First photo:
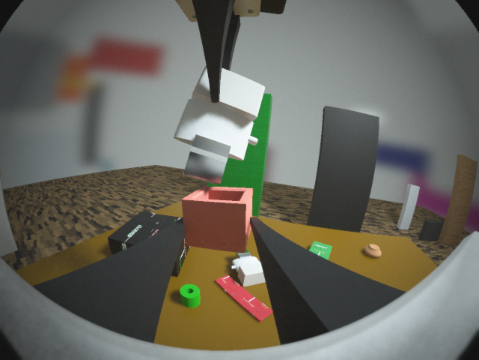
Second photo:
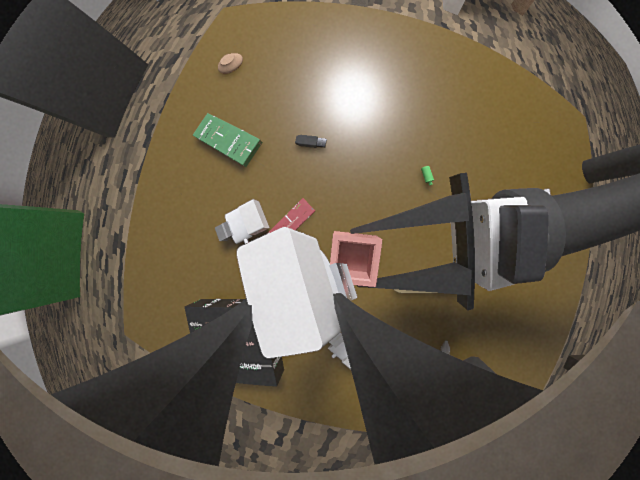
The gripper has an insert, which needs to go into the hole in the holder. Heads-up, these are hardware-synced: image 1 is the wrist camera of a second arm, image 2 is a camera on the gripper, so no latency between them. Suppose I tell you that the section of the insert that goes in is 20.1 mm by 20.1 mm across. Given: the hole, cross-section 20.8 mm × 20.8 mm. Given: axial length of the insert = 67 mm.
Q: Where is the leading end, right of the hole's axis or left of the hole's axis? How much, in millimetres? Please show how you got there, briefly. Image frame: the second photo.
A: Leading end at [336, 285], hole at [355, 261]
Gap along the axis ≈ 4.9 mm
Pushed straight in, it lands at [336, 283]
Its miss has a component of 17.8 px left
Scale that way ≈ 1.67 px/mm
Offset = 17.8 / 1.67 = 10.7 mm
Answer: 10.7 mm left

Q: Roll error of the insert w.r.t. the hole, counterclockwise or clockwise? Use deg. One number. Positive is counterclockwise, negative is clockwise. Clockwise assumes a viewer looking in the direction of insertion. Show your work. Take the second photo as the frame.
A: Across its leading end, its midline runs from [331, 270] to [341, 301]
Matched to the hole, that would run from [338, 269] to [334, 301]
So it's rolled about 27° counterclockwise
Answer: 27

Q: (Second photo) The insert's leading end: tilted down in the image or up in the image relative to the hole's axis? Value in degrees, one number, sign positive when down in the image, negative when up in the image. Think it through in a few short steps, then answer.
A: Leading end at [336, 285]
50 mm back along its center line: [297, 292]
If it were straight, that would be at [333, 325]
The difference has a component of 28.1 px up in the image
At about 2.37 px/mm, that's 28.1 / 2.37 = 11.9 mm
Its rear end leans asin(11.9 / 50) = 14° that way, so its leading end points down in the image
Answer: 14

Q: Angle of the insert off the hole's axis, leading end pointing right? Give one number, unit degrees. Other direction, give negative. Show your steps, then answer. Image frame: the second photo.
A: Leading end at [336, 285]
50 mm back along its center line: [297, 292]
If it were straight, that would be at [333, 325]
The difference has a component of 36.7 px left
At about 2.6 px/mm, that's 36.7 / 2.6 = 14.1 mm
Its rear end leans asin(14.1 / 50) = 16° that way, so its leading end points right
Answer: 16

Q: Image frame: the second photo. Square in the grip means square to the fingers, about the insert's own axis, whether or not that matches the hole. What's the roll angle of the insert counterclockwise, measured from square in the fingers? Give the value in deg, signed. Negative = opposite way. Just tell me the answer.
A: 15

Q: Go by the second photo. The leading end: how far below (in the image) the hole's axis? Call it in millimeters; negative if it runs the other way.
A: 14.0

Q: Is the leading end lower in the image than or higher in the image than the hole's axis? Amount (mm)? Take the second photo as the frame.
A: 14.0 mm lower
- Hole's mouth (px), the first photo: [220, 193]
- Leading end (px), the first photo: [199, 179]
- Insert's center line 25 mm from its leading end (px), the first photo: [212, 138]
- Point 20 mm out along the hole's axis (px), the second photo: [357, 269]
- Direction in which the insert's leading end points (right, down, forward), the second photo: [0.36, 0.13, 0.92]
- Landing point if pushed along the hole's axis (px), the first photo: [200, 188]

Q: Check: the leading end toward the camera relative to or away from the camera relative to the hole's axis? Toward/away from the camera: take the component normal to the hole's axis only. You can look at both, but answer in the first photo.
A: Away

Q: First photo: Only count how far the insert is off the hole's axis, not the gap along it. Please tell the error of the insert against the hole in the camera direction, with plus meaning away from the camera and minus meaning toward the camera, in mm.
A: +13.6 mm
